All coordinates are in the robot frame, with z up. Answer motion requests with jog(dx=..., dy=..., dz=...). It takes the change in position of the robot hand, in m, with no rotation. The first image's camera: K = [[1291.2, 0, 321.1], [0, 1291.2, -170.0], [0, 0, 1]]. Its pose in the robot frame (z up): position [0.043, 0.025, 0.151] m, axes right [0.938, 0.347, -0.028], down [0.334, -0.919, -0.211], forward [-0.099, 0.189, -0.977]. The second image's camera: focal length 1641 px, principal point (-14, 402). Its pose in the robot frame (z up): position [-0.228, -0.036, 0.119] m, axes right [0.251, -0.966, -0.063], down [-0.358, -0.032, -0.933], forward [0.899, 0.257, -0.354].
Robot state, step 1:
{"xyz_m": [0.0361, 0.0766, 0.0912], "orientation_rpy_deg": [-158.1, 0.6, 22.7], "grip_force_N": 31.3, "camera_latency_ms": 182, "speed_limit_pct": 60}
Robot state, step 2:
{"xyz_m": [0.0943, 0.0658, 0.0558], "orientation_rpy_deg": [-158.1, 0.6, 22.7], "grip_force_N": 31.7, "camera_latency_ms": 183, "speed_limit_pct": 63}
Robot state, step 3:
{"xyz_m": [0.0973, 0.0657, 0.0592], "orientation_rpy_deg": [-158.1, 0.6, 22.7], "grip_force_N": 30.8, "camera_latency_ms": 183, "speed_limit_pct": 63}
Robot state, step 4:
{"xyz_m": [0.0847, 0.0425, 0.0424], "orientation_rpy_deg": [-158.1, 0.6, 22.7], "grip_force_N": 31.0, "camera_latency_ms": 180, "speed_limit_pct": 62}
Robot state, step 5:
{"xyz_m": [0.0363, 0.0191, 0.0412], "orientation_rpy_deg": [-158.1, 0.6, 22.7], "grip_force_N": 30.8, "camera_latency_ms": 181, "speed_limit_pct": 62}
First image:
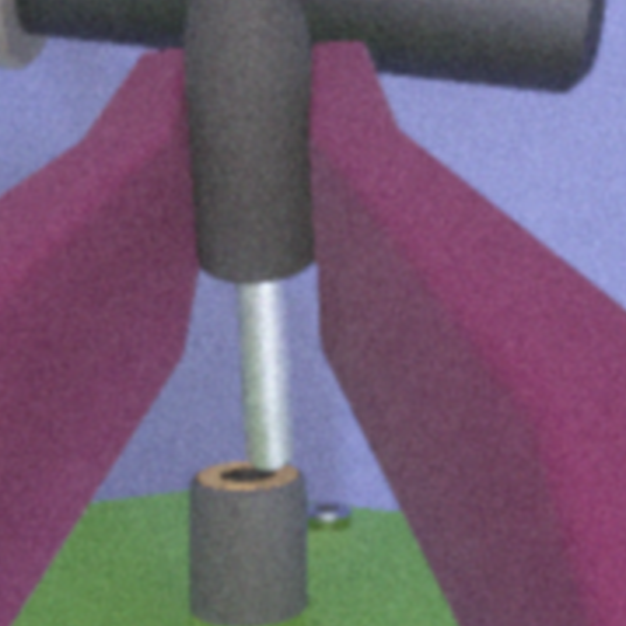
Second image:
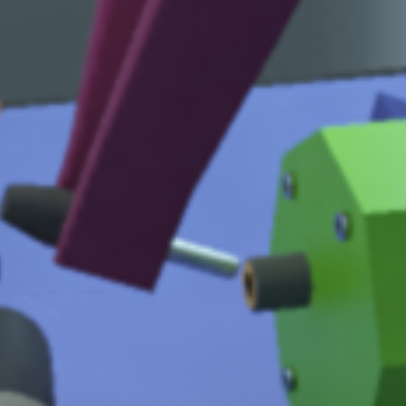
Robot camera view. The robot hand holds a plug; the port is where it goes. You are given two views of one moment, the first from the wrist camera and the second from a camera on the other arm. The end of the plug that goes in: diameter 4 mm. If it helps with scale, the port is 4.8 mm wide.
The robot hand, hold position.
jog(dx=0.0000, dy=0.0000, dz=0.0000)
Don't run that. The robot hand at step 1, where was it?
[0.0361, 0.0766, 0.0912]
